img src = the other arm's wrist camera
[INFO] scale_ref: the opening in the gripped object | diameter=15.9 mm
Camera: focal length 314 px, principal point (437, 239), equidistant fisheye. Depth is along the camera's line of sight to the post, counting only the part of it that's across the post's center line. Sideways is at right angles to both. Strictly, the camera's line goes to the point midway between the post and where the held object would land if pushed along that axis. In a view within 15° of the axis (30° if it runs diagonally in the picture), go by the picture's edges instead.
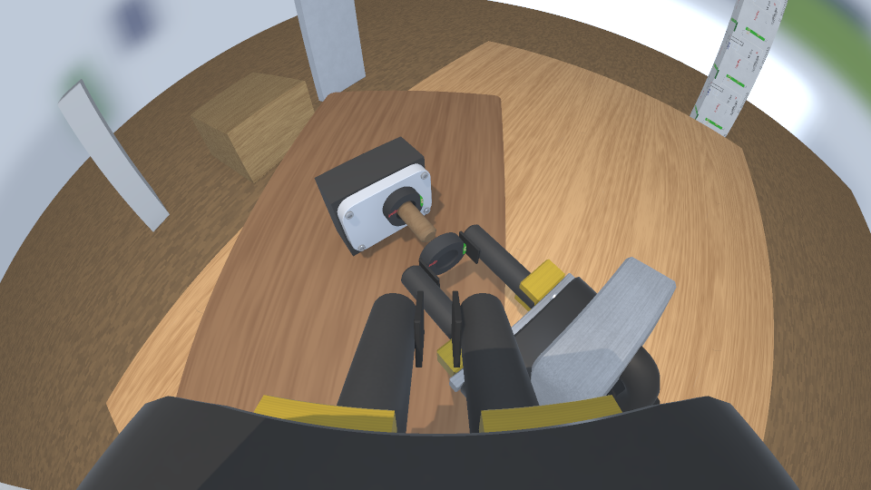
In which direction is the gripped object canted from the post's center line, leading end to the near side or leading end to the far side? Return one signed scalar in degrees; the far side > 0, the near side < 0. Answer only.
1
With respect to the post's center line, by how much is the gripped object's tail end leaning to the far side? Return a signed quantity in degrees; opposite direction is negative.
-1
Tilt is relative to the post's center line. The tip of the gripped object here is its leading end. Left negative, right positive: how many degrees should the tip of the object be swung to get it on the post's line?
-3°
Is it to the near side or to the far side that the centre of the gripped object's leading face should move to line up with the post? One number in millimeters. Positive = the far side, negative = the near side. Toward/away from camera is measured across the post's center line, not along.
4.8
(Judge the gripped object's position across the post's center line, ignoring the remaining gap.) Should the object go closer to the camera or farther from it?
Farther
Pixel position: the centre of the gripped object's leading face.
(439, 249)
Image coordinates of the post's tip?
(430, 237)
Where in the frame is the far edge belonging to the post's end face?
(432, 239)
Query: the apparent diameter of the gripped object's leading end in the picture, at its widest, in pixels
47 px
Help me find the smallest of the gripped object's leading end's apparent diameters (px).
22 px
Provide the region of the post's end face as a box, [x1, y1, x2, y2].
[424, 231, 435, 242]
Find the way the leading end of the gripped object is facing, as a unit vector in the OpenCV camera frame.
[-0.54, -0.68, 0.50]
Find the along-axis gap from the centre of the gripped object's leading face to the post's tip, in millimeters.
13.1 mm
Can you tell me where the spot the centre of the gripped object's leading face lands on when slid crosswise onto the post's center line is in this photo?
(442, 251)
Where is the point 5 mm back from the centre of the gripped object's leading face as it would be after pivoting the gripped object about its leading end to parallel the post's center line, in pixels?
(444, 255)
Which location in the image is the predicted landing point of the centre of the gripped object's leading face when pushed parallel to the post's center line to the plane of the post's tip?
(426, 235)
